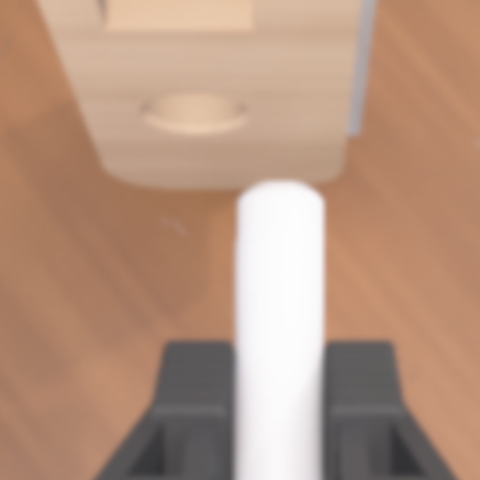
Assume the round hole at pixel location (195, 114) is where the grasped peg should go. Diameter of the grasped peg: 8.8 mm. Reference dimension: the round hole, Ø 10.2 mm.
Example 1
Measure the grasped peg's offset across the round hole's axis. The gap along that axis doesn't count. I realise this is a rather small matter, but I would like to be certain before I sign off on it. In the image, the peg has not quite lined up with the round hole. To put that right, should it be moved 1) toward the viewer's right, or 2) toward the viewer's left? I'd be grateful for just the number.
2
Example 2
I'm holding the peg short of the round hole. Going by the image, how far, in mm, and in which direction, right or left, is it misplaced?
8.9 mm, right
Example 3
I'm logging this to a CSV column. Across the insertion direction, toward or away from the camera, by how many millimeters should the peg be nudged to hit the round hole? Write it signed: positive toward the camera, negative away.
4.2
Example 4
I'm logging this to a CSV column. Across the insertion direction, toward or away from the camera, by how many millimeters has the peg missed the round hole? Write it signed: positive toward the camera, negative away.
-4.2
